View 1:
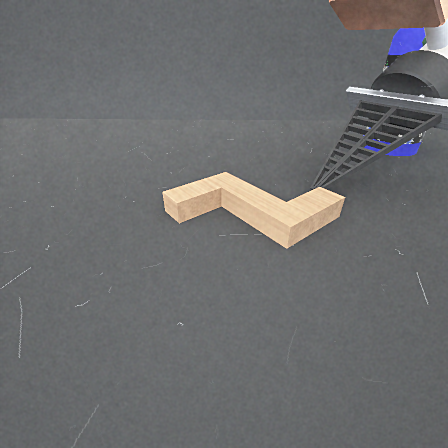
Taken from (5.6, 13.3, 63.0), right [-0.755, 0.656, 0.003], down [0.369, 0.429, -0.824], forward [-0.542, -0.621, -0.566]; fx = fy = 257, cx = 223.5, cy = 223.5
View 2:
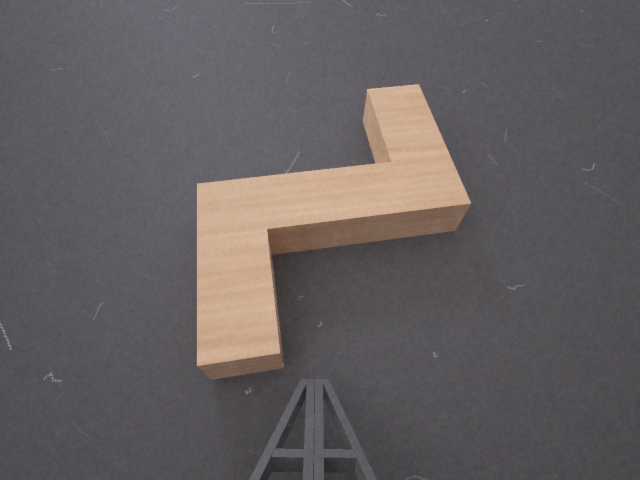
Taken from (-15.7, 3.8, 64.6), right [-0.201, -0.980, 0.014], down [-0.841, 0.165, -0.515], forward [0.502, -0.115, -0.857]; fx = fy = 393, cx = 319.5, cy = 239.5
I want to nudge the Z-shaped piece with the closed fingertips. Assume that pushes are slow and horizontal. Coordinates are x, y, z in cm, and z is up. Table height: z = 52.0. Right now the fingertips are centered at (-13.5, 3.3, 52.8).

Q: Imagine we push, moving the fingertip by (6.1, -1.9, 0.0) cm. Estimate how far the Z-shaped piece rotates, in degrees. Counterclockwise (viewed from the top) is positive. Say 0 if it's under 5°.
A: 0

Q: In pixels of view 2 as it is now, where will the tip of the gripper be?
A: (331, 206)

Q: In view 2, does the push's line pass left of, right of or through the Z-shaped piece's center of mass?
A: Through it
